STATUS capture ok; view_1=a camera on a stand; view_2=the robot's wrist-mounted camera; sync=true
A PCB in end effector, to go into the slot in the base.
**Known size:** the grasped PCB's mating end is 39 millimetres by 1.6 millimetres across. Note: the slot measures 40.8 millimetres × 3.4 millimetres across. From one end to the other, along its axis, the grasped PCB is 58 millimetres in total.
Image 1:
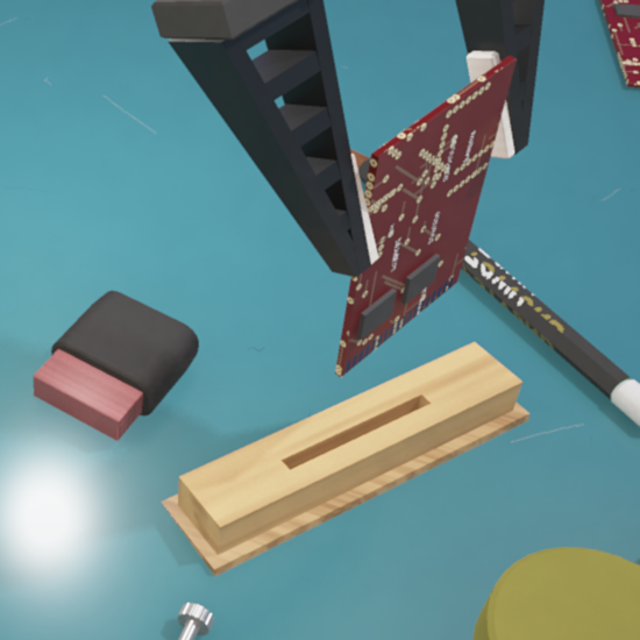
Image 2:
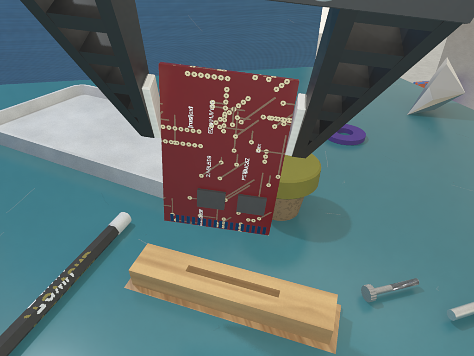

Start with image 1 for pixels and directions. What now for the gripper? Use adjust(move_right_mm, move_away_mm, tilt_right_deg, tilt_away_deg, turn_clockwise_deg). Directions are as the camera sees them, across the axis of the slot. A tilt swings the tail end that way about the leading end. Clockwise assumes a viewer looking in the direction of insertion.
adjust(-3.7, -4.0, 0, 6, 12)

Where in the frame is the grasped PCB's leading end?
(397, 327)

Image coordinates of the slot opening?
(357, 431)

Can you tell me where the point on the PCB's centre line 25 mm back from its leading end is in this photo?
(416, 241)

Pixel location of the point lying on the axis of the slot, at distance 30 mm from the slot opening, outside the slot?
(377, 334)

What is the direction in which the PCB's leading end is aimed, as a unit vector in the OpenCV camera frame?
[0.06, 0.66, 0.75]

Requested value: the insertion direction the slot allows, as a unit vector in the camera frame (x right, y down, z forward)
[0.03, 0.73, 0.68]

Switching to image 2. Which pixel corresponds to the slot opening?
(231, 280)

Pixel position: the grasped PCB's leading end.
(216, 226)

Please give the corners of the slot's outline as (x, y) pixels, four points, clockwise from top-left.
(188, 265), (280, 290), (278, 297), (185, 271)

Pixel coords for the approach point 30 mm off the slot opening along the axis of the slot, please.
(230, 229)

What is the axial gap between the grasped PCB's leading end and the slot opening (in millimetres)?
29.6

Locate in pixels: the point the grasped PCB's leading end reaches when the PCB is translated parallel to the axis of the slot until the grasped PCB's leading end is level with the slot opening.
(219, 277)

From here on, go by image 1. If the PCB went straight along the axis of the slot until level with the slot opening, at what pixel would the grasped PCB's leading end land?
(376, 422)
